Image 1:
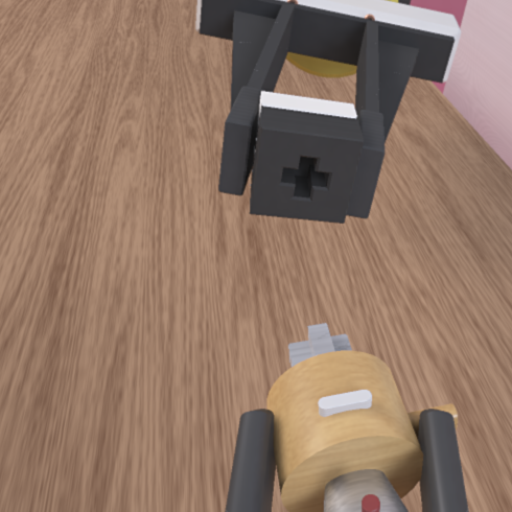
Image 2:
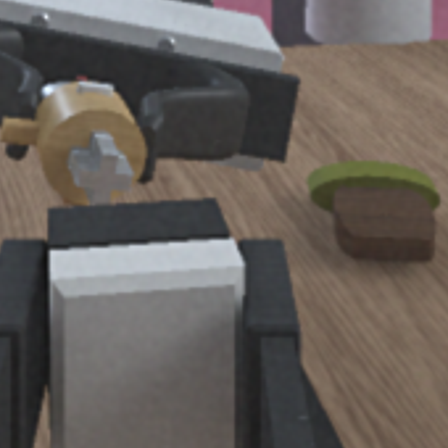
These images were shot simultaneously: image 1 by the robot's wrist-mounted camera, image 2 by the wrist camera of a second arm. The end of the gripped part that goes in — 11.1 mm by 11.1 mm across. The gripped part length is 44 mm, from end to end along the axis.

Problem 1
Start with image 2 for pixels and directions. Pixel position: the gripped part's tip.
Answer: (105, 180)

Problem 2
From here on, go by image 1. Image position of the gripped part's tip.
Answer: (317, 345)

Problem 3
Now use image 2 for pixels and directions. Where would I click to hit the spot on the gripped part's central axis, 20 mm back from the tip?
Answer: (87, 141)

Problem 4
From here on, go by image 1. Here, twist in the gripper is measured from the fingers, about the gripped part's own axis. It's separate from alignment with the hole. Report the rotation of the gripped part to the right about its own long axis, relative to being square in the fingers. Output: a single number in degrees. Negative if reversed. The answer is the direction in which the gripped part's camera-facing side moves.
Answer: 0

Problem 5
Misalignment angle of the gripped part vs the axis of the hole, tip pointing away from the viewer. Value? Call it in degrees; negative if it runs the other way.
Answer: 1

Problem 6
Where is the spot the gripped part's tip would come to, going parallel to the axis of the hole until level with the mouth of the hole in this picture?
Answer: (303, 195)

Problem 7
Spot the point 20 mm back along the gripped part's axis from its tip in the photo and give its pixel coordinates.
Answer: (341, 433)

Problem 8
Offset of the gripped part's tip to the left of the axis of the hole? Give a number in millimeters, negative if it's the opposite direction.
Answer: 1.0

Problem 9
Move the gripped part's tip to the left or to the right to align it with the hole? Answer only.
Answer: Right

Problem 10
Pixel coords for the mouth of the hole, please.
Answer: (305, 178)

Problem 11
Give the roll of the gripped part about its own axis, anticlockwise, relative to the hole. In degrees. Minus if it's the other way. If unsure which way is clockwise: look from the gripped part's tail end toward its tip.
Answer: 11

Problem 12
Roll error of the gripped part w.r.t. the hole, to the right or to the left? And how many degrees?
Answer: 11° left

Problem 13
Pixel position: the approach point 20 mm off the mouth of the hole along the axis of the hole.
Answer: (310, 223)

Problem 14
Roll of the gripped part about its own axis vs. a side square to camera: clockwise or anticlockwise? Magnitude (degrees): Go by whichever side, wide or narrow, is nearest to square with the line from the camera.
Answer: 9° clockwise

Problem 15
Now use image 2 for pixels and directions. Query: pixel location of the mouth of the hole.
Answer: (132, 285)

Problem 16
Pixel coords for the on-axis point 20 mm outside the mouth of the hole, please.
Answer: (120, 227)

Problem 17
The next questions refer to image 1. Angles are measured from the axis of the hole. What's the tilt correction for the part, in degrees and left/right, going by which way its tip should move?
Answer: 7° right

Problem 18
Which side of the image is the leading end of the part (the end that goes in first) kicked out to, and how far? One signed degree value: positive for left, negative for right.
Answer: 7°

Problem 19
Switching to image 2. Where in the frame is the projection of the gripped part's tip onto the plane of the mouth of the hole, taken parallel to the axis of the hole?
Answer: (130, 319)

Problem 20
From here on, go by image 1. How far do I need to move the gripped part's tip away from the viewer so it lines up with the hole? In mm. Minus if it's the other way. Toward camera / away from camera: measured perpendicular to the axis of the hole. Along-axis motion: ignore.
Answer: -5.0

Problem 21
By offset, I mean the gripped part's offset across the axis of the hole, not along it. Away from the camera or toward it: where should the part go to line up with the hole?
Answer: Toward it

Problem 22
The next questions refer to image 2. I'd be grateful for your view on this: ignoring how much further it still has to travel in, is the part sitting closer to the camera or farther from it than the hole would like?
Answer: farther

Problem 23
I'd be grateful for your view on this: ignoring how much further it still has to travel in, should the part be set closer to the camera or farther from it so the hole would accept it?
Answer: closer
